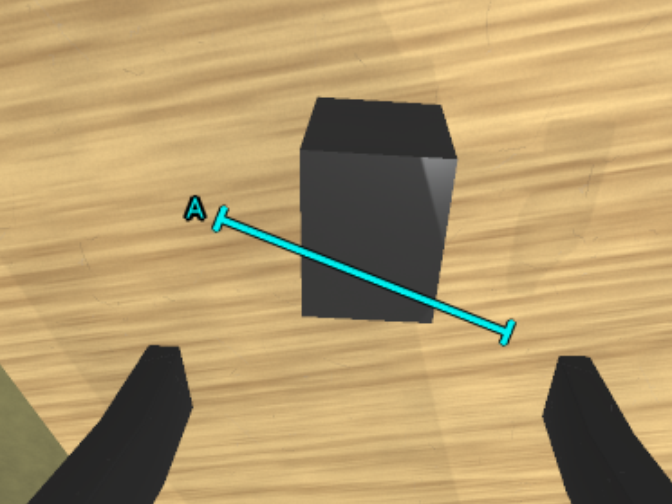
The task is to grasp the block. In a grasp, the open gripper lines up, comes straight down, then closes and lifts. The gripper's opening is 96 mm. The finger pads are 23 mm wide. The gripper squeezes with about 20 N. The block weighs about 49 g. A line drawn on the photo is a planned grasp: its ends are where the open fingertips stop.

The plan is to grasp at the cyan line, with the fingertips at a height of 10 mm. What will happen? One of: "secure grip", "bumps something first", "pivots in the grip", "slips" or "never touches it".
slips
